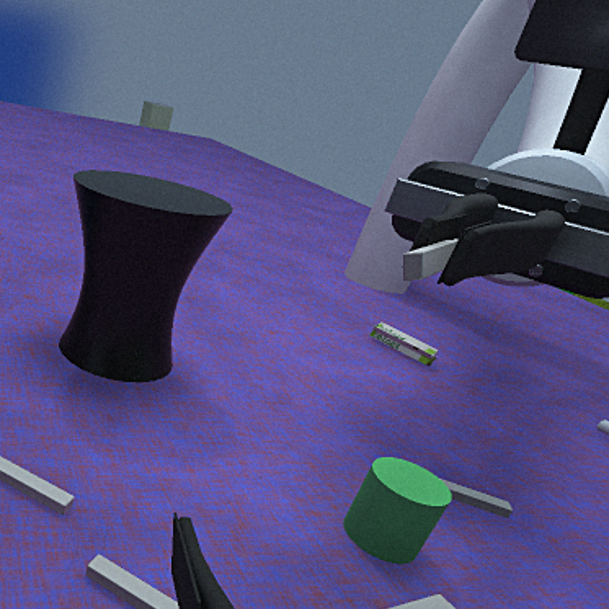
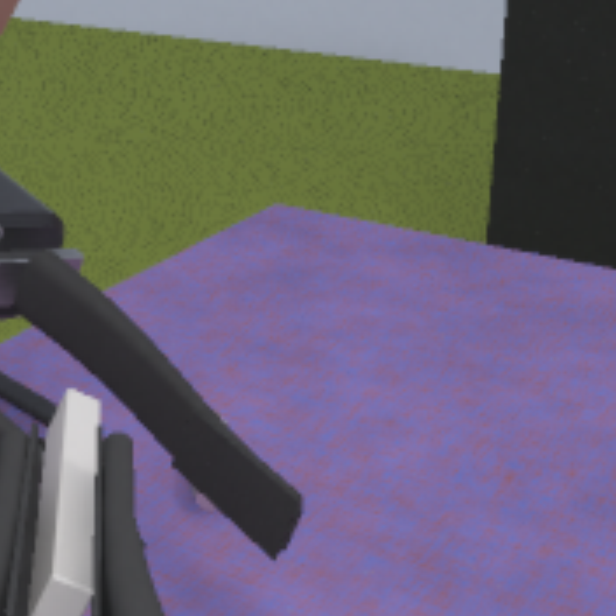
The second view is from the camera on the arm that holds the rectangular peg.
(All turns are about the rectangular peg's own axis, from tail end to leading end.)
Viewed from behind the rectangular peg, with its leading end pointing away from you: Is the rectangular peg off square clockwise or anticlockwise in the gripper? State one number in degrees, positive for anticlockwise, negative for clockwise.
-24

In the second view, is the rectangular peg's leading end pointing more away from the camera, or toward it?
Away

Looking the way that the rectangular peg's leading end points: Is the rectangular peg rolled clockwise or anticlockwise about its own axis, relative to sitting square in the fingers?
Clockwise

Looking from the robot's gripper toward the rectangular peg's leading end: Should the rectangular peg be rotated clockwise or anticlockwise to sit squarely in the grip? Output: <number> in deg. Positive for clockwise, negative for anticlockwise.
-24

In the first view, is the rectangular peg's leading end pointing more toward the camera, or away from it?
Toward

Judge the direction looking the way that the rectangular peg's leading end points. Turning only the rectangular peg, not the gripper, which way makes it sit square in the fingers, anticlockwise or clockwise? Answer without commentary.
Anticlockwise
